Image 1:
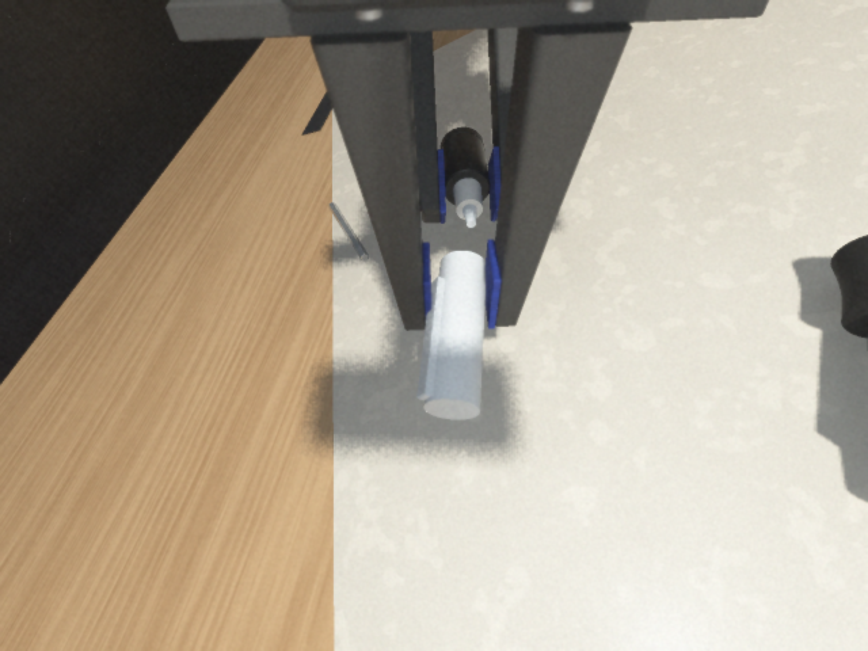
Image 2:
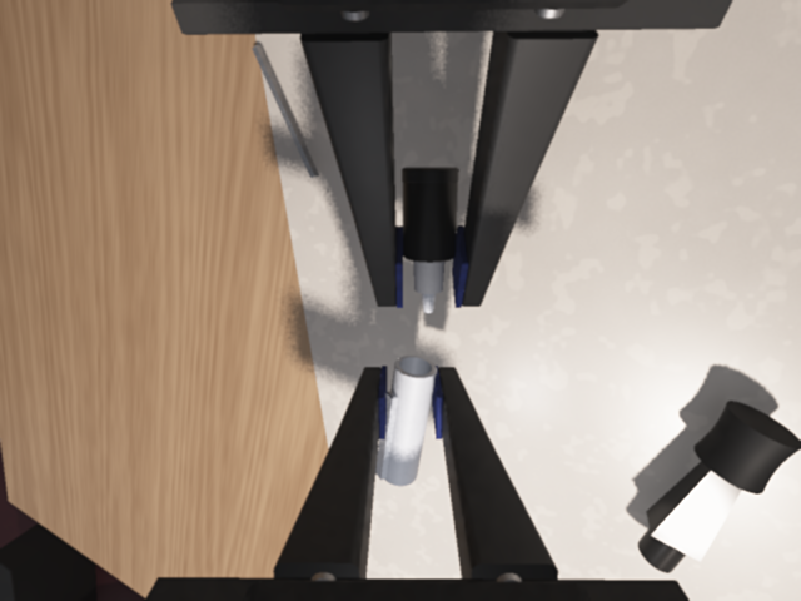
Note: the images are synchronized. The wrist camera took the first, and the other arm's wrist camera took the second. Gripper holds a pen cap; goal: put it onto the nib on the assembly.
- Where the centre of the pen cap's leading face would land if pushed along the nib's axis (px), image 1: (459, 222)
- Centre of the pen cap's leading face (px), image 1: (463, 265)
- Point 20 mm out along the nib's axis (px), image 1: (476, 264)
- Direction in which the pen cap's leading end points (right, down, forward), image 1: [0.10, -0.84, 0.53]
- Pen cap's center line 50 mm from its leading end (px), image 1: (452, 406)
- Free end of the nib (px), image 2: (428, 311)
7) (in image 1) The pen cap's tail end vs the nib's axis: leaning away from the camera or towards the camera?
Away
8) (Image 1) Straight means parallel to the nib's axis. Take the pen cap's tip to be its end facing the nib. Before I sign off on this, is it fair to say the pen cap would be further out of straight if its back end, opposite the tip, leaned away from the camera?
Yes
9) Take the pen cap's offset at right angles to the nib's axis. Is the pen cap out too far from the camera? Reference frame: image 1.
No
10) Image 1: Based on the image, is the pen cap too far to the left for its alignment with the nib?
Yes
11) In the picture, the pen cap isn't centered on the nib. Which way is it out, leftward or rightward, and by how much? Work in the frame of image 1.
Leftward, 4 mm
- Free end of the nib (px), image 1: (471, 224)
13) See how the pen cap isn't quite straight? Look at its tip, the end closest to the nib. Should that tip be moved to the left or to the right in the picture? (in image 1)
Left
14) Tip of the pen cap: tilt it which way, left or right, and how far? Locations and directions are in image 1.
8.1° to the left
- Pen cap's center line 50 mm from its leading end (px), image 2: (399, 469)
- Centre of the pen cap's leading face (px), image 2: (415, 366)
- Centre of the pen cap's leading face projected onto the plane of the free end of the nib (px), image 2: (416, 312)
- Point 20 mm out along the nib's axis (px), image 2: (427, 361)
